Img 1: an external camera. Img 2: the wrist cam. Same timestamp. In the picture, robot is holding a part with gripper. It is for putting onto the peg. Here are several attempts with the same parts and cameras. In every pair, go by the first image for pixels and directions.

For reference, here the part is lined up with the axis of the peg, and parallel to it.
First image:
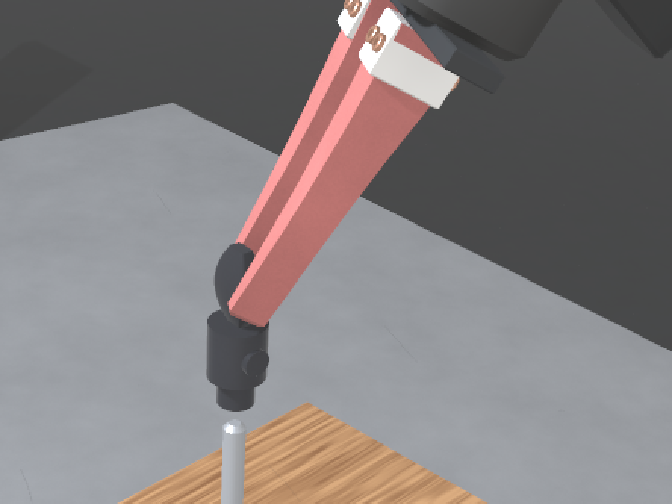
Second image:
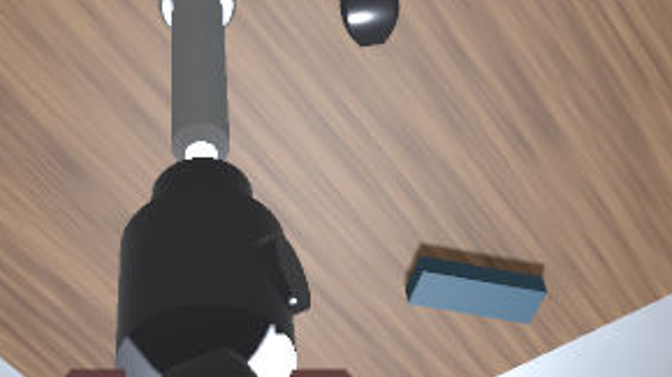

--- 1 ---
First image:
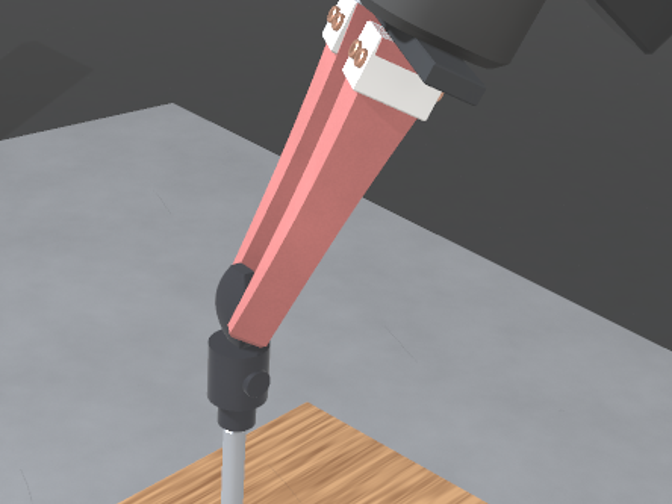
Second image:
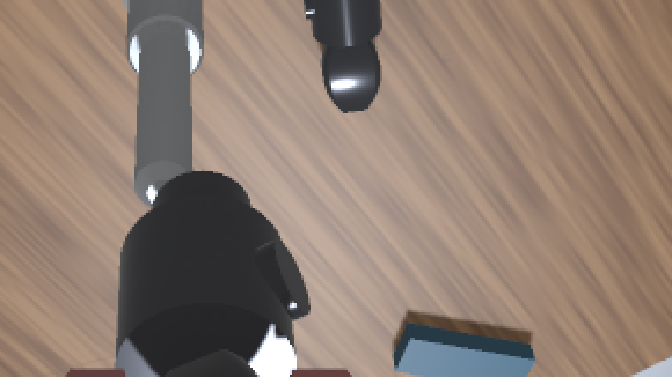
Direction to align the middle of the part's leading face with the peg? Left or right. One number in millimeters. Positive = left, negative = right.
0.6
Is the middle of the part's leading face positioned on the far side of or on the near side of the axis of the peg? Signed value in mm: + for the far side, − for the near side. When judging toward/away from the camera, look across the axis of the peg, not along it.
-4.9
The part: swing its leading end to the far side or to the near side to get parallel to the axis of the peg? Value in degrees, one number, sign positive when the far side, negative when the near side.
0
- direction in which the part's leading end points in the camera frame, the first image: [-0.05, 0.90, 0.43]

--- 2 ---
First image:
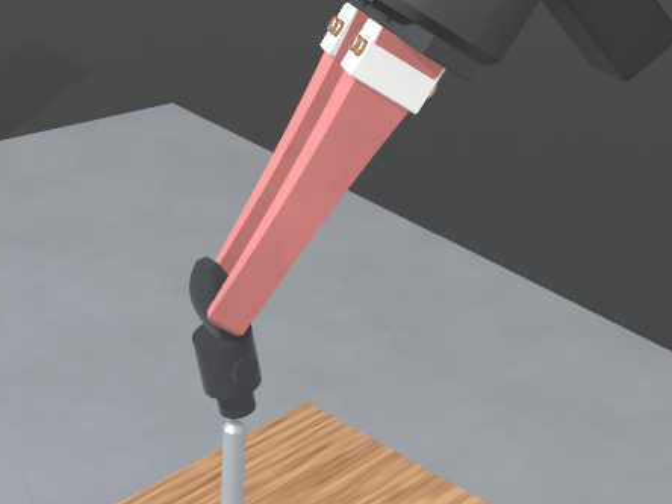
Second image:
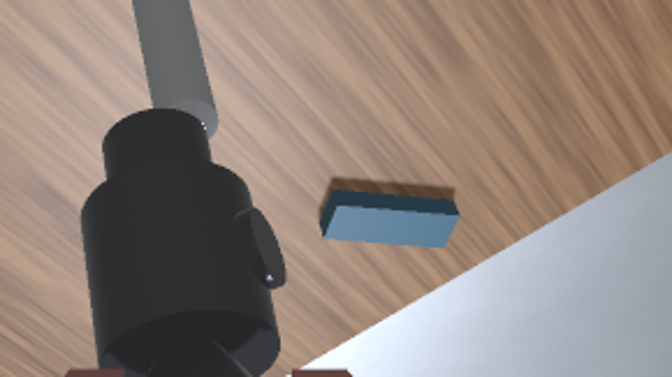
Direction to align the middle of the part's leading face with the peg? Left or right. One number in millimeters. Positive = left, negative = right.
0.9
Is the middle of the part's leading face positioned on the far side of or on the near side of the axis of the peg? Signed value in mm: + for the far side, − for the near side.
5.0
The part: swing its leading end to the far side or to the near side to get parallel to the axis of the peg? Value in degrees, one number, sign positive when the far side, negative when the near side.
-2
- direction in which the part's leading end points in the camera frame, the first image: [0.16, 0.88, 0.46]
